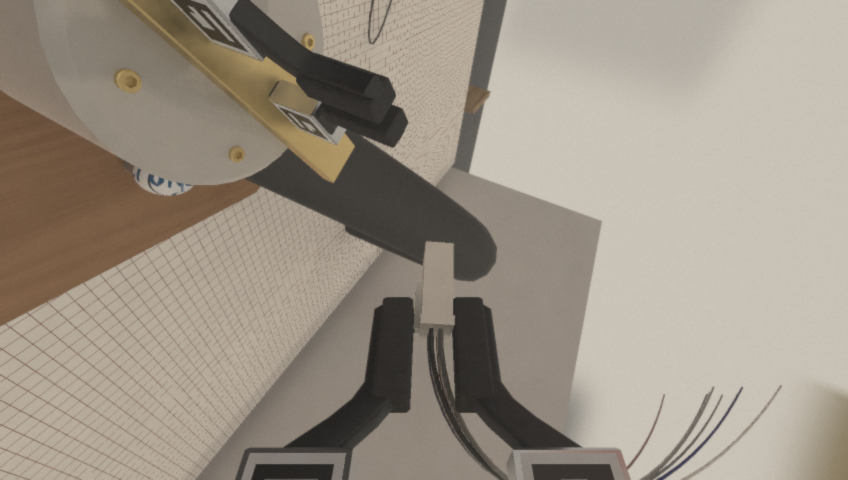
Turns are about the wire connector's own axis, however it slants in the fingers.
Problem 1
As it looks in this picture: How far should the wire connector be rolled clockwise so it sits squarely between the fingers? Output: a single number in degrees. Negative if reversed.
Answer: -5
